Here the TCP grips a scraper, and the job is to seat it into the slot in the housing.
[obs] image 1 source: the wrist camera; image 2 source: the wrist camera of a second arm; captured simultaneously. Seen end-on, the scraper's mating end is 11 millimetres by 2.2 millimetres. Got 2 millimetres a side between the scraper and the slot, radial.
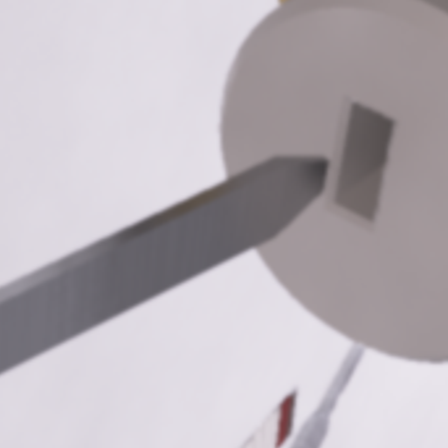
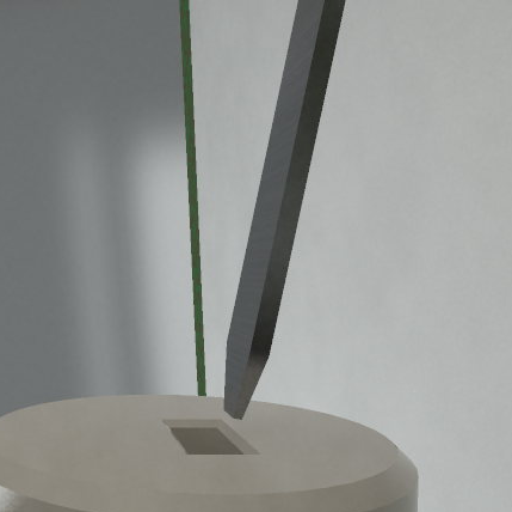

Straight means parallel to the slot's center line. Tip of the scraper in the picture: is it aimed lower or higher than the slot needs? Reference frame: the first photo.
lower
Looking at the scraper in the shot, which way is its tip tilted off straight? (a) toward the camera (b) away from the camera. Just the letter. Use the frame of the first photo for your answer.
a
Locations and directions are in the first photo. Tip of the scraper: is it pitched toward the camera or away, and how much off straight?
Toward, 6°
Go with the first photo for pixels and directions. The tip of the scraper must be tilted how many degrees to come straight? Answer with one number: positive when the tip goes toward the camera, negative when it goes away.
-6°
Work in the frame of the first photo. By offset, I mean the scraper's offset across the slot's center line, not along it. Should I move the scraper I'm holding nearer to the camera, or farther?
I should move it nearer.
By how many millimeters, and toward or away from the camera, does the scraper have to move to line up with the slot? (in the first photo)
3.5 mm toward the camera.
